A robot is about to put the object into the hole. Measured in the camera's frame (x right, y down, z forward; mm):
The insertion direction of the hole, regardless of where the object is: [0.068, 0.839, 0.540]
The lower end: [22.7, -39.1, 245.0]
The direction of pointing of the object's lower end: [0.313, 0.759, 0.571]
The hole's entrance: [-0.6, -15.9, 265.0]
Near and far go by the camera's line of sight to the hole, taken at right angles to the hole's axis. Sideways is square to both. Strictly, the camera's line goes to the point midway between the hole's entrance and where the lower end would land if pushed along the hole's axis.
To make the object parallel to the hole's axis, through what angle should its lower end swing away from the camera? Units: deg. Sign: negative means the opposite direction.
-4
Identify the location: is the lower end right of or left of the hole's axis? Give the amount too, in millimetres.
right, 25.3 mm
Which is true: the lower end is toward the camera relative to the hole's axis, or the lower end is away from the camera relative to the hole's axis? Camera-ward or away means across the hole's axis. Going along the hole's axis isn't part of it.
toward
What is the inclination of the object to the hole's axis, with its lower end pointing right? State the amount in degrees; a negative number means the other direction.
14
